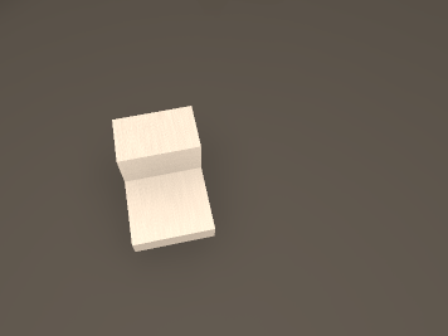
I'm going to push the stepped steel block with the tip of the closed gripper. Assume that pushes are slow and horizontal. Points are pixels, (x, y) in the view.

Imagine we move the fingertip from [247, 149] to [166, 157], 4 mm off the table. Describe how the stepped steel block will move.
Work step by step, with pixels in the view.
In the view, it goes mostly left.
The center of mass is at [162, 167]. Projected to the push's height, it's at [163, 176].
The push's line passes above the center of mass.
Pushing left, above the center of mass, turns it counterclockwise.
Answer: It slides, and turns counterclockwise by about 35° (seen from above).
